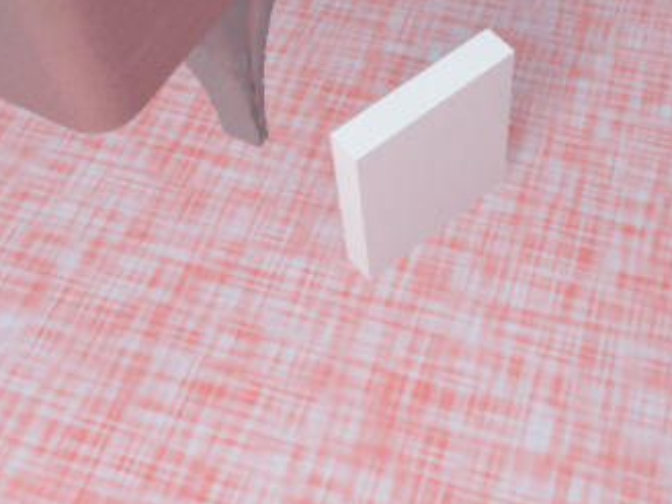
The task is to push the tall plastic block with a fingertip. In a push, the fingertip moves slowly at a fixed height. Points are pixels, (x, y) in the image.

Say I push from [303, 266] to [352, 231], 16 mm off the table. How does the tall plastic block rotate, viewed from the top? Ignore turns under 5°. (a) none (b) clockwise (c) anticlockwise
a
